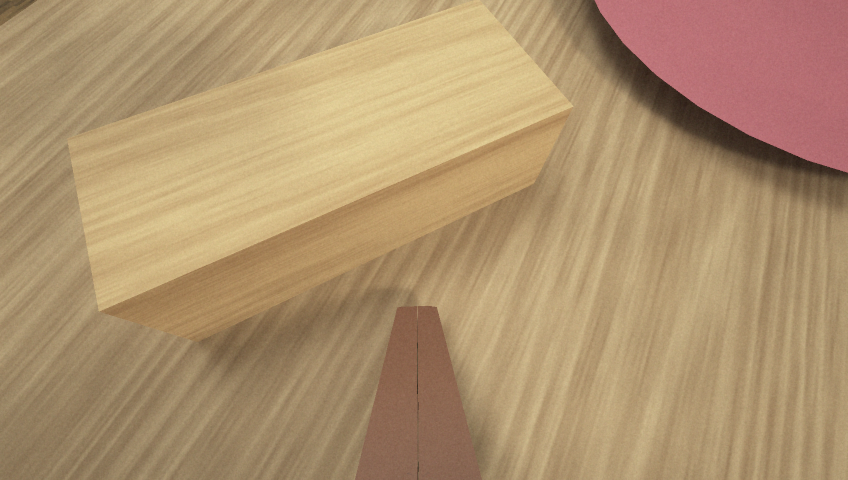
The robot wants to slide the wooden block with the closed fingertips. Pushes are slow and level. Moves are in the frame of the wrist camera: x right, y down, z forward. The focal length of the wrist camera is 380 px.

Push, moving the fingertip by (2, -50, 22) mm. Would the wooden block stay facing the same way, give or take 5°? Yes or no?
No
